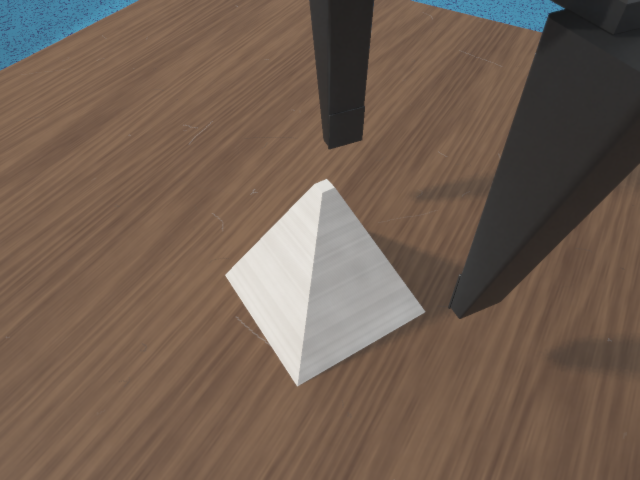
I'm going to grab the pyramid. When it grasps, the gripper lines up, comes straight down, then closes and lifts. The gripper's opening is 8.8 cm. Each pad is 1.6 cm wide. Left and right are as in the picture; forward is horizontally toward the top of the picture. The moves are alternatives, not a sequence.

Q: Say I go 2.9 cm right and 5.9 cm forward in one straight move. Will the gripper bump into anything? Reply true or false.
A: false

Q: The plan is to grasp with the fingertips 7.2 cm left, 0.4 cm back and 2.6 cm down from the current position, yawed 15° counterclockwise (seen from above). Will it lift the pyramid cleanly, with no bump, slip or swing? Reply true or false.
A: false

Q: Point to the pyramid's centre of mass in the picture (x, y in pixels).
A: (322, 268)

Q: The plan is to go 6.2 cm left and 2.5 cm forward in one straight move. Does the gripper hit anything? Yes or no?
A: Yes

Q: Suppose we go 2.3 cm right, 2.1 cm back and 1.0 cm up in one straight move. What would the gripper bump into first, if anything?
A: Nothing

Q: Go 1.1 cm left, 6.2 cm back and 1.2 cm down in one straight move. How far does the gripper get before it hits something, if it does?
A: About 3.3 cm
